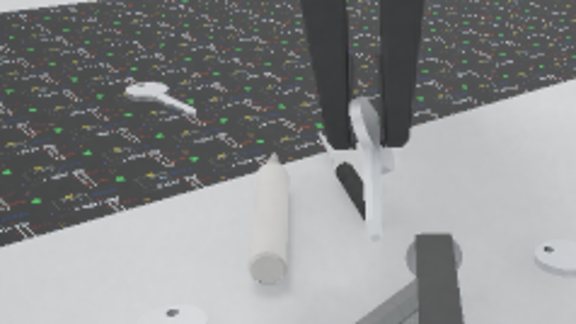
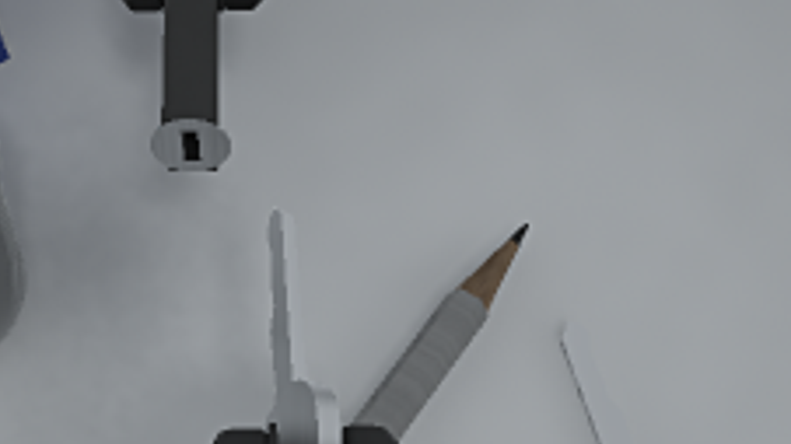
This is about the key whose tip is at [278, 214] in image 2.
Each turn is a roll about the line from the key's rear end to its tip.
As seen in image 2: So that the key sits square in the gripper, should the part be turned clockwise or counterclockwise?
Counterclockwise
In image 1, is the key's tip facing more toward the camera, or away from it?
Toward
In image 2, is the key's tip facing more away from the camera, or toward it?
Away
